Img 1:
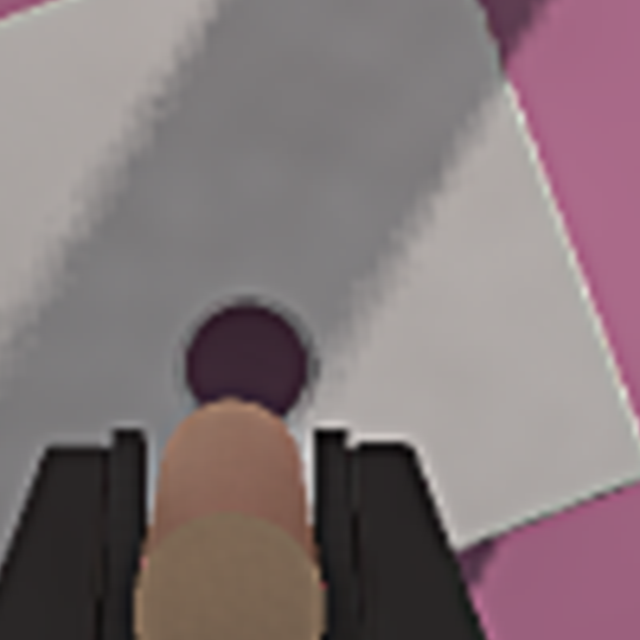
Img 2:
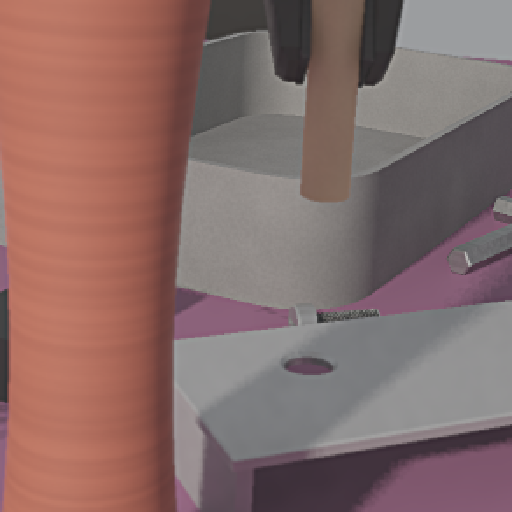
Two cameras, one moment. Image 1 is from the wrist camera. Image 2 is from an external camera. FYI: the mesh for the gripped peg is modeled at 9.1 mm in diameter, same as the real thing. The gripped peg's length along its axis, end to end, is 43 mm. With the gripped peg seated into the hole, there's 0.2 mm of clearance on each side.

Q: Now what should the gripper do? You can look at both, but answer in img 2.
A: Shift the gripped peg 1 mm left and 2 mm toward the camera. Then guide it straight in.
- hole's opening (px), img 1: (246, 369)
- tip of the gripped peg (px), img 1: (231, 475)
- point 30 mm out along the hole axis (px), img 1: (248, 438)
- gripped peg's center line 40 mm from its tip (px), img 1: (229, 600)
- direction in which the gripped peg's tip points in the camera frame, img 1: [-0.01, 0.16, 0.99]
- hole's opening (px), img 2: (308, 363)
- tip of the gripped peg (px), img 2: (324, 194)
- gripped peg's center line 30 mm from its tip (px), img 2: (335, 33)
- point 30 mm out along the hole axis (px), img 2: (318, 212)
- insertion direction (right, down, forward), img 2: [-0.09, 0.95, 0.29]
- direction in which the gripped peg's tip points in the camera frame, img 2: [-0.09, 0.94, 0.32]
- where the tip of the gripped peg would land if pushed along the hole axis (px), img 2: (314, 359)
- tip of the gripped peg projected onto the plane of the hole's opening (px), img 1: (232, 393)
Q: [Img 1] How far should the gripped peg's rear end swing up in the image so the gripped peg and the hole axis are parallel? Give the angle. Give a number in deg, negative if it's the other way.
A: -1.9
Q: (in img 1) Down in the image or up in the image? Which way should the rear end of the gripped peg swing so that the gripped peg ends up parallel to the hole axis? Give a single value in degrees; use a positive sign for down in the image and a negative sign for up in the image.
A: 1.9
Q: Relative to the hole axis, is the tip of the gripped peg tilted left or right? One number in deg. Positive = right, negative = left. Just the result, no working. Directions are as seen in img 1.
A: 0.1
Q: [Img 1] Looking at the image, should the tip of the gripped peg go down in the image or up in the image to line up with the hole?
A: up
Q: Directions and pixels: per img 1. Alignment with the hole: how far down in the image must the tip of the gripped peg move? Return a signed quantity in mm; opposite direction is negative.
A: -2
